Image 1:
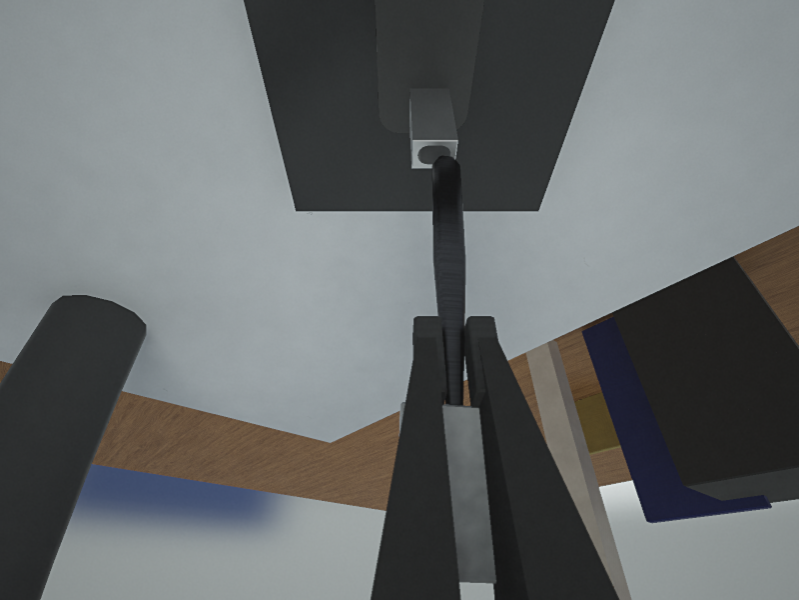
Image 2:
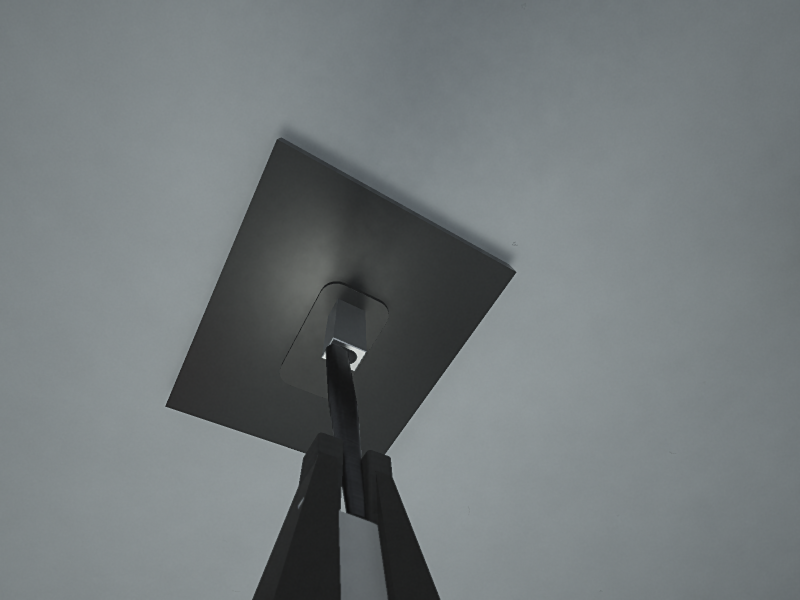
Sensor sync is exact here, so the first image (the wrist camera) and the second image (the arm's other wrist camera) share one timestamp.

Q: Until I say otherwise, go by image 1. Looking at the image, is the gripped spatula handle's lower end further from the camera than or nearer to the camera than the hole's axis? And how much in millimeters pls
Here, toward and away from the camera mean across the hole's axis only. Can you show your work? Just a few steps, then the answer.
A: Image 1: leading end at (445, 159), hole at (434, 155)
Image 2: leading end at (336, 349), hole at (344, 355)
Let g be the gap along the axis, d the offset away from image 1's camera, and s the offset to the right in image 1
s ≈ 4.3 mm
In image 1 it looks 2.4 mm out along the axis: 0.54 g + 0.84 d - 0.02 s = 2.4
In image 2 it looks -2.6 mm out along the axis: 0.55 g - 0.82 d - 0.17 s = -2.6
Solving: g = 0.5 mm, d = 2.6 mm
=> Further, 2.6 mm
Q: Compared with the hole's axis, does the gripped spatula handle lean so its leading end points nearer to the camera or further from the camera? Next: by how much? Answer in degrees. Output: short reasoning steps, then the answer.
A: Leading end at (445, 159)
50 mm back along its center line: (449, 267)
If it were straight, that would be at (458, 251)
The difference has a component of 15.9 px further from the camera
At about 2.12 px/mm, that's 15.9 / 2.12 = 7.5 mm
Its back end leans asin(7.5 / 50) = 9° that way, so its leading end points nearer to the camera
=> Nearer, 9°
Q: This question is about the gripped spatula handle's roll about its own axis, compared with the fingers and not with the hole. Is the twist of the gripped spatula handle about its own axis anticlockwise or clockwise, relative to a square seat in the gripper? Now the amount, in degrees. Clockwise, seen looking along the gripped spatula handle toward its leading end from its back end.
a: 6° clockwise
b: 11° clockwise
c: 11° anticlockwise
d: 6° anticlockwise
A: a
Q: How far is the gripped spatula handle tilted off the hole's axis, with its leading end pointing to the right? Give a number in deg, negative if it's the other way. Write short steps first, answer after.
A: Leading end at (445, 159)
50 mm back along its center line: (449, 267)
If it were straight, that would be at (458, 251)
The difference has a component of 10.6 px to the left
At about 3.14 px/mm, that's 10.6 / 3.14 = 3.4 mm
Its back end leans asin(3.4 / 50) = 4° that way, so its leading end points to the right
=> 4
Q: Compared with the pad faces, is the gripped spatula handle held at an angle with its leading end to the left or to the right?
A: Right
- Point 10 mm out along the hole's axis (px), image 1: (435, 170)
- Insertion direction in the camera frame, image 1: [0.00, -0.79, 0.61]
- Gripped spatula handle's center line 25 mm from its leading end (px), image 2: (339, 375)
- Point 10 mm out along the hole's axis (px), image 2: (343, 367)
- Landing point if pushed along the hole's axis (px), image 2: (336, 348)
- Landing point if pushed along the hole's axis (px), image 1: (445, 159)
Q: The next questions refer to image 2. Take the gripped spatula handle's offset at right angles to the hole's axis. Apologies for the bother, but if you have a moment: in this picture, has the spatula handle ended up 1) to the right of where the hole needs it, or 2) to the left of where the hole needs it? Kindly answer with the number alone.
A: 2
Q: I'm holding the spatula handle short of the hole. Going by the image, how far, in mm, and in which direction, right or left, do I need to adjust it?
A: 3.7 mm, right
